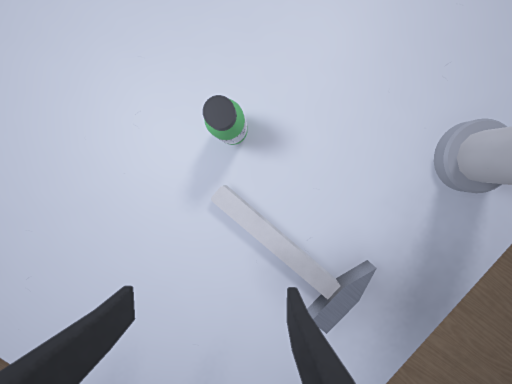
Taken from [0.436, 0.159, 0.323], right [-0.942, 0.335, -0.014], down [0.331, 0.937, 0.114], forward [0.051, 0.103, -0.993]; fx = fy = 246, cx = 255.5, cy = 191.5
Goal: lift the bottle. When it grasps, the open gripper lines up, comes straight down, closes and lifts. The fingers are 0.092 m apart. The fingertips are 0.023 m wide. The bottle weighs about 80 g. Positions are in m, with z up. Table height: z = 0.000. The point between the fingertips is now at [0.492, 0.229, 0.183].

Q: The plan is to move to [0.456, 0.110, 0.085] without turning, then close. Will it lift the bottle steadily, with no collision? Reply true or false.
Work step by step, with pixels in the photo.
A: Open fingertips: [173, 121] and [270, 121]
Their height above the table: 0.085 m
Way in: clear.
The fingers overlap it by 0.022 m from their tips.
Width at the pads: 0.030 m
Once gripped, the pads press on it about 25° from head-on.
Weight: about 80 g
Center of mass: [227, 123], 0.004 m horizontally from the middle of where it's gripped
The pads can hold that.
Answer: true
